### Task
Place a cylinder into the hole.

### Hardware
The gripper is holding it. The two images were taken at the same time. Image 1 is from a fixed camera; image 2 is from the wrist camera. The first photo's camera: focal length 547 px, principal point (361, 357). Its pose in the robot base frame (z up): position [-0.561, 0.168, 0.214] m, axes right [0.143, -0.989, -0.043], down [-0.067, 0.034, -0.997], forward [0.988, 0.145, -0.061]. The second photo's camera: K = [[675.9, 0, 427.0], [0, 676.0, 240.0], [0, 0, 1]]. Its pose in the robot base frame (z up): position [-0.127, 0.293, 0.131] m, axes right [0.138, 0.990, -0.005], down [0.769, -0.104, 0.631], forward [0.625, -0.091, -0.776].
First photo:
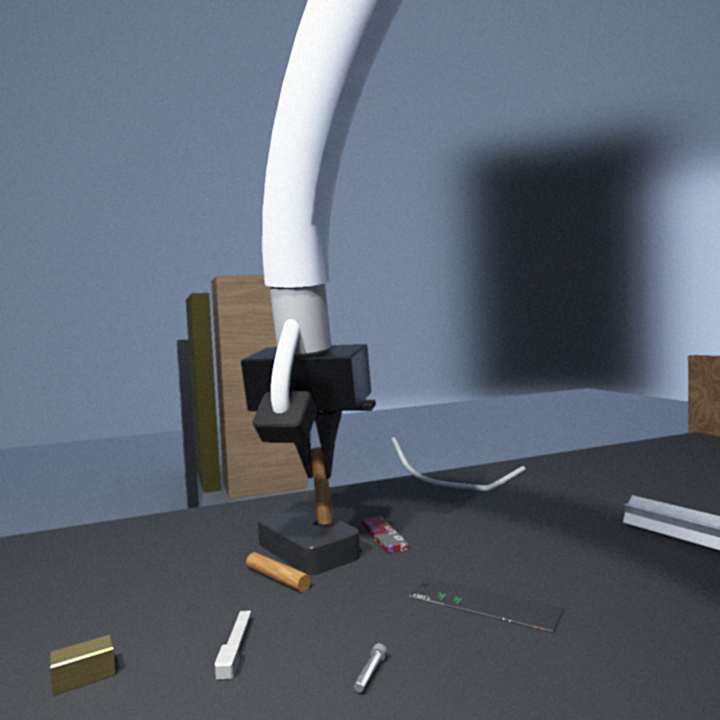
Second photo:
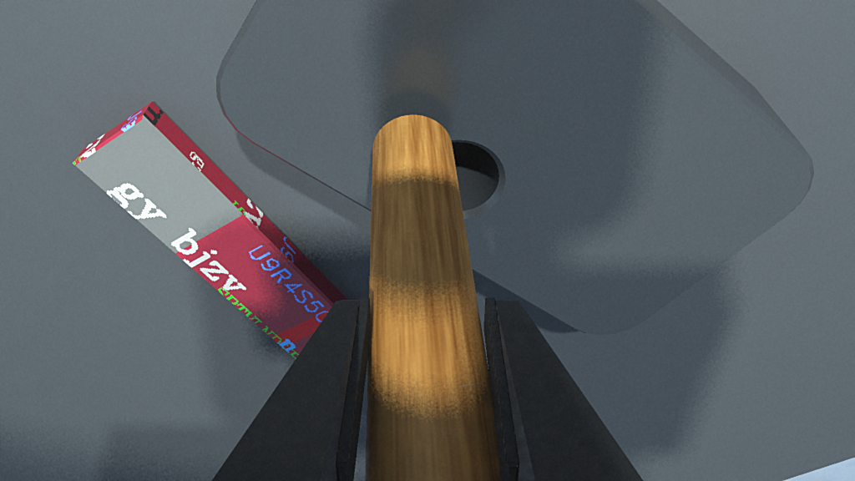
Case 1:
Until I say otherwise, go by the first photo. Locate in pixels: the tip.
(325, 521)
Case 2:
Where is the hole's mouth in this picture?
(321, 522)
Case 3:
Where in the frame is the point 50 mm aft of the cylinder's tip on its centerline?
(319, 469)
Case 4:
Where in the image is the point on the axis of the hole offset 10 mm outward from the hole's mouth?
(320, 512)
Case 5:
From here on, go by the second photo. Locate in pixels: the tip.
(412, 150)
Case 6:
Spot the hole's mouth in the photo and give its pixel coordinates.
(457, 181)
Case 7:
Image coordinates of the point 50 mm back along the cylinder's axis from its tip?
(427, 371)
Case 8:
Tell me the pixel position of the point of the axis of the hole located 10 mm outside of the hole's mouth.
(459, 213)
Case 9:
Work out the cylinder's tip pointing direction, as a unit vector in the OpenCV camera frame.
[-0.05, -0.61, 0.79]
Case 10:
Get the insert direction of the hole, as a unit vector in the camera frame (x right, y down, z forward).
[0.00, -0.63, 0.78]
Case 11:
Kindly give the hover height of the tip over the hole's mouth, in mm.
4.9 mm
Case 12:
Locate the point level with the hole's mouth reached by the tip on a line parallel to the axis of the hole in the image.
(413, 136)
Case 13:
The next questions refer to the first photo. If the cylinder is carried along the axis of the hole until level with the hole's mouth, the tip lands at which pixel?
(325, 526)
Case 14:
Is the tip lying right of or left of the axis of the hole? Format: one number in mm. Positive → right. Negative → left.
+4.2
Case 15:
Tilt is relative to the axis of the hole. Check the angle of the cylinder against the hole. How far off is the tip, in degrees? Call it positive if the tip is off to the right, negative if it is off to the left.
+3°
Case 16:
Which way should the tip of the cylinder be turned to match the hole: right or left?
Left
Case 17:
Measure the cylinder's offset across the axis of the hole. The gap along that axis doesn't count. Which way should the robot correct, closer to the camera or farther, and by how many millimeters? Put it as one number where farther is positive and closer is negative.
+12.0 mm
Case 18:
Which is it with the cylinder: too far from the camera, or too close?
Too close to the camera, 12.0 mm.
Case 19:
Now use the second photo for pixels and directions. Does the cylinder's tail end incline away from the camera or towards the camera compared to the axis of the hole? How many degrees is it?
Towards, 1 deg
